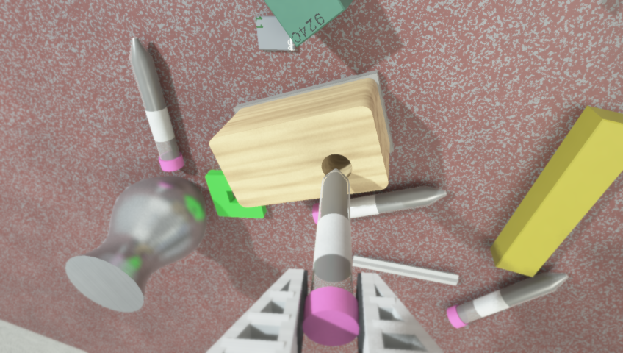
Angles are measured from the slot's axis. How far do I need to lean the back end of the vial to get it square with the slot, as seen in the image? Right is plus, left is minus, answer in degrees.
-7°

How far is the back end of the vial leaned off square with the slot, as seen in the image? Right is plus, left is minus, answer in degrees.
7°

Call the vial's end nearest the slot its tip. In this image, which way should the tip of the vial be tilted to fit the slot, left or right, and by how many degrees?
Right, 7 degrees

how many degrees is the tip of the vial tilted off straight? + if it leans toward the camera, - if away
-4°
